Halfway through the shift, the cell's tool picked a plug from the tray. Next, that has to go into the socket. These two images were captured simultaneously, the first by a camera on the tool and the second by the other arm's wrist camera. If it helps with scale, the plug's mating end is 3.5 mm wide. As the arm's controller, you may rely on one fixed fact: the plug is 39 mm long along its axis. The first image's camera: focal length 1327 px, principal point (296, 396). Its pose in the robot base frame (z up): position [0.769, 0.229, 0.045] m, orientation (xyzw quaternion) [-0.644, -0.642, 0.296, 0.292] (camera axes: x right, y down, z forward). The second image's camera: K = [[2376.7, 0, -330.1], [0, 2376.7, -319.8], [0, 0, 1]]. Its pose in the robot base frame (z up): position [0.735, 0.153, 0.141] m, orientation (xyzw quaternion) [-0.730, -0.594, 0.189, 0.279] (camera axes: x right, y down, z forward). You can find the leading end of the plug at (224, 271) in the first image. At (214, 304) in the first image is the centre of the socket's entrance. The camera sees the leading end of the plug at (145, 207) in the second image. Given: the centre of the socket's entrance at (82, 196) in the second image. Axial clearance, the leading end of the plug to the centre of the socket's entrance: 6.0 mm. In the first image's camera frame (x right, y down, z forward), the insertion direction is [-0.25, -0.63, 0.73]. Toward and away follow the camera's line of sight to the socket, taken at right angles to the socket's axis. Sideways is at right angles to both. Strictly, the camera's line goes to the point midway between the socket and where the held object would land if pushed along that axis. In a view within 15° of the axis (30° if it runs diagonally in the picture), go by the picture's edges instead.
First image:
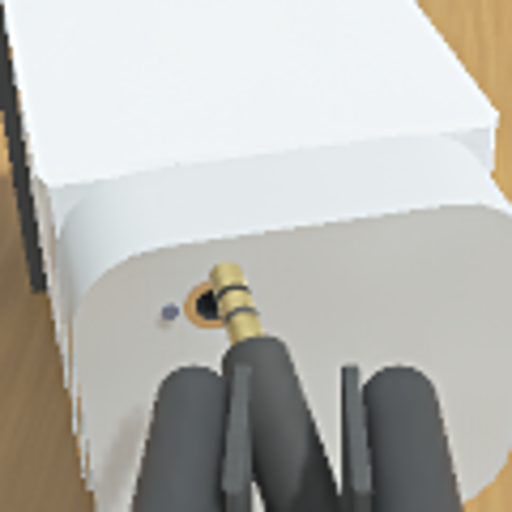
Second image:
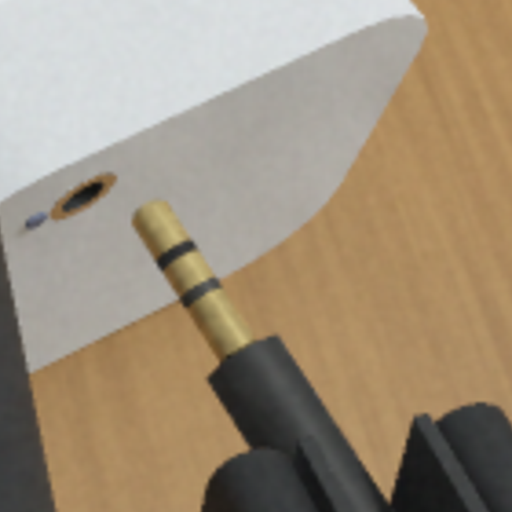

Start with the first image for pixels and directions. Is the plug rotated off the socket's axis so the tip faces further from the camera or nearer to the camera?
nearer
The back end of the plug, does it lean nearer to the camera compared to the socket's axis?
no
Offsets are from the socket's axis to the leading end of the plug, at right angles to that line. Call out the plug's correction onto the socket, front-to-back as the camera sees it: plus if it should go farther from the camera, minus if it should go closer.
+8.2 mm
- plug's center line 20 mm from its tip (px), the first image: (269, 405)
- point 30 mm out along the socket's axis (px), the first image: (278, 491)
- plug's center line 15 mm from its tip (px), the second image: (250, 369)
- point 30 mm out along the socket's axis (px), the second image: (290, 507)
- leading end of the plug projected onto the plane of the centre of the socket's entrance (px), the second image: (105, 147)
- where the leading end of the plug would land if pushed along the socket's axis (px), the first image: (213, 239)
